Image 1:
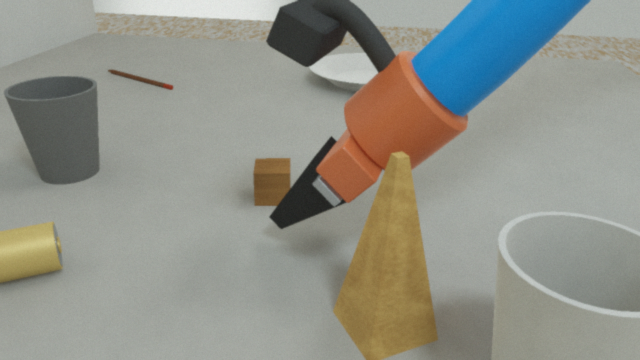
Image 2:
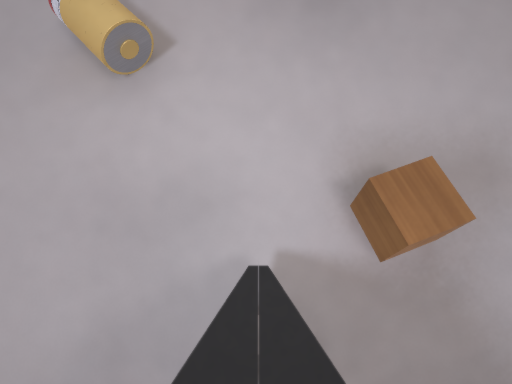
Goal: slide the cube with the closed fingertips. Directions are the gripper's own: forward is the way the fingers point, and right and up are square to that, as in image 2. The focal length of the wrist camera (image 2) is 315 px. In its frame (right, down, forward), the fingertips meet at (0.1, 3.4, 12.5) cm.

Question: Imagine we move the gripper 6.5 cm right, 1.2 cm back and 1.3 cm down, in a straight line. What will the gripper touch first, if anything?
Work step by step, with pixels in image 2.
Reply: Path of the gripper's tip: (258, 278) to (435, 328)
Height above the table: 1.9 cm to 1.9 cm
Nothing is in the way.
Answer: Nothing

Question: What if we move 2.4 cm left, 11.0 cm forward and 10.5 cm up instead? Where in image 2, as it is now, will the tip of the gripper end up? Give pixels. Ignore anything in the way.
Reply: (220, 32)

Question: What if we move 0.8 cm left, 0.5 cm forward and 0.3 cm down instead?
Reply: (238, 278)

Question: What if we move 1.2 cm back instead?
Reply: (258, 297)

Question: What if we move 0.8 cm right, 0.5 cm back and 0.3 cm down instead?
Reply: (278, 293)
